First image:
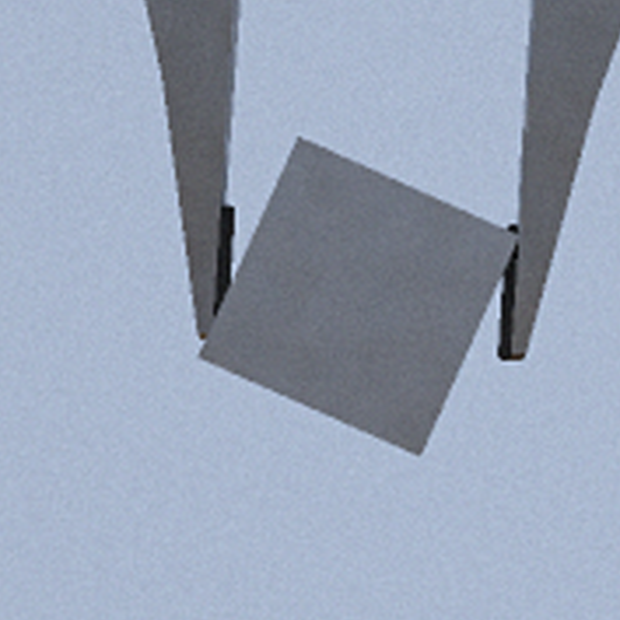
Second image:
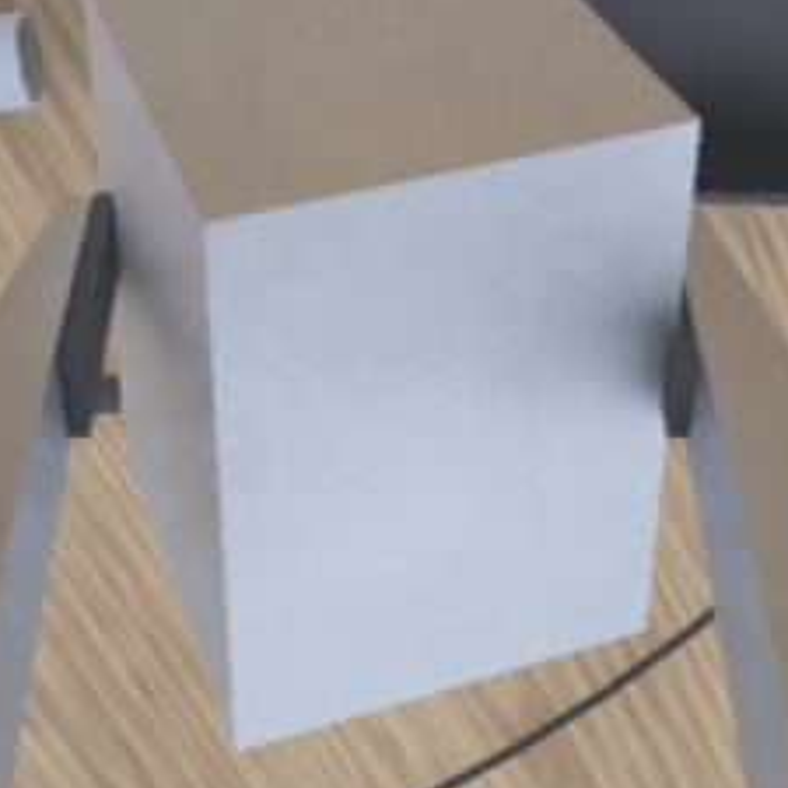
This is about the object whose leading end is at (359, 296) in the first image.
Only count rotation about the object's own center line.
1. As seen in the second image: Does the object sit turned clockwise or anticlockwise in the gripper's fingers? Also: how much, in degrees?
Anticlockwise, 20°
